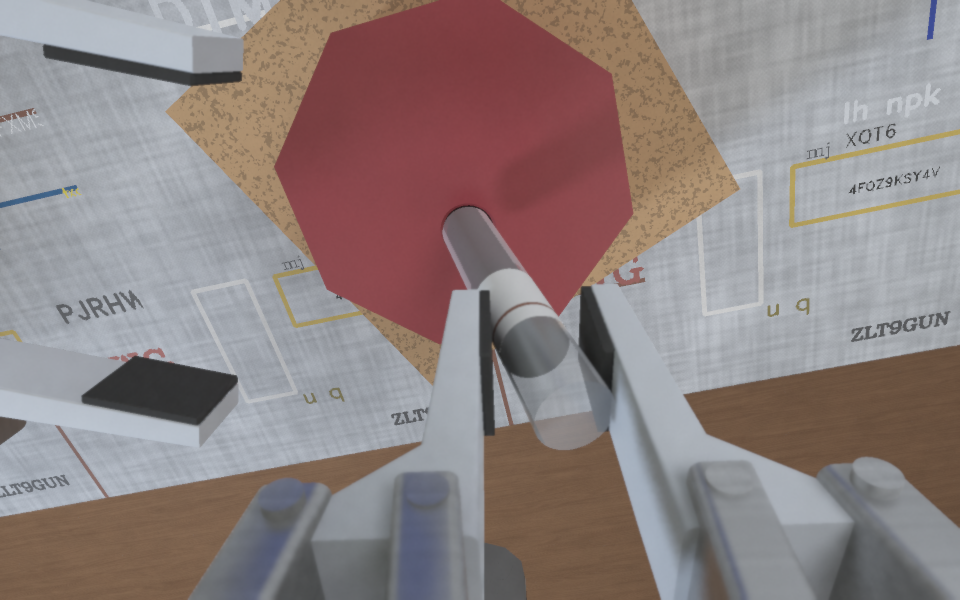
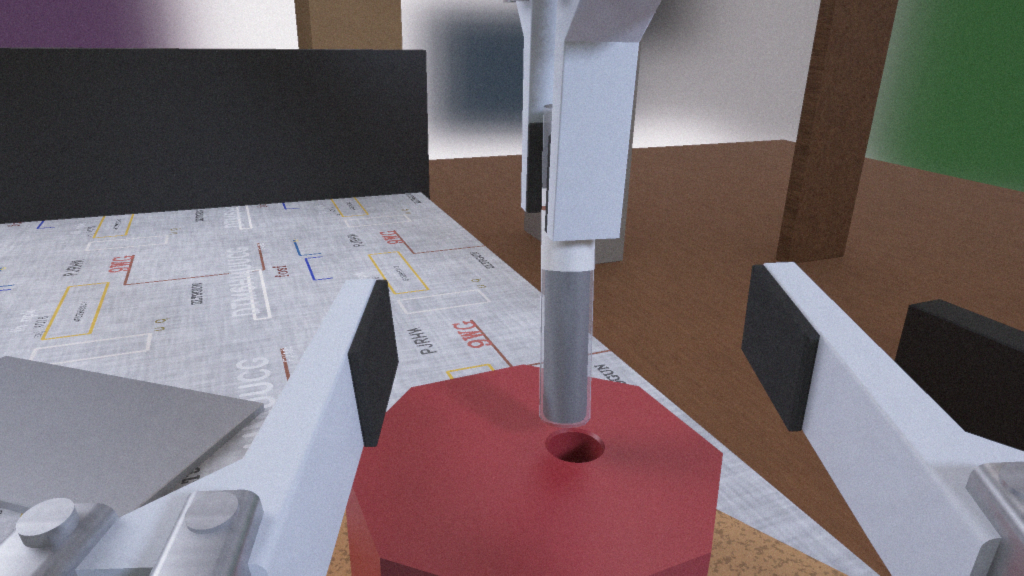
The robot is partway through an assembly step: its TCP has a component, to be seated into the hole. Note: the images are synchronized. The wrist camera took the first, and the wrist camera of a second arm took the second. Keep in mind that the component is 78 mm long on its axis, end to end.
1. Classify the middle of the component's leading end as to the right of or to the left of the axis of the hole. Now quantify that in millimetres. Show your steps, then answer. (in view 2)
Leading end at x=564, y=420, hole at x=574, y=444
Gap along the axis ≈ 8.1 mm
Pushed straight in, it lands at x=563, y=446
Its miss has a component of 11.7 px to the left
Scale that way ≈ 3.87 px/mm
Offset = 11.7 / 3.87 = 3.0 mm
=> left, 3.0 mm

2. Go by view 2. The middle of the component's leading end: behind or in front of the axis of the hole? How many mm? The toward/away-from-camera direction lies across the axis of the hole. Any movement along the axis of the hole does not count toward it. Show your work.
View 2: leading end at x=564, y=420, hole at x=574, y=444
View 1: leading end at x=466, y=229, hole at x=468, y=230
Let g be the gap along the axis, d the offset away from view 2's camera, and s the offset to the right in view 2
s ≈ -3.0 mm
In view 2 it looks 5.9 mm out along the axis: 0.82 g + 0.57 d + 0.01 s = 5.9
In view 1 it looks -0.6 mm across the axis (right is positive): 0.97 d - 0.23 s = -0.6
Solving: g = 8.2 mm, d = -1.3 mm
=> in front, 1.3 mm

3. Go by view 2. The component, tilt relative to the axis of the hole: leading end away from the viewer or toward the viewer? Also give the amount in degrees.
toward, 13°
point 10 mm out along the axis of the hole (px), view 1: x=467, y=243
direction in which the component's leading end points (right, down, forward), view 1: [-0.24, -0.47, 0.85]
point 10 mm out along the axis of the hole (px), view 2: x=577, y=411
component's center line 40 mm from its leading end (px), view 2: x=567, y=263
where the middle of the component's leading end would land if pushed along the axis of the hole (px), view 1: x=466, y=219
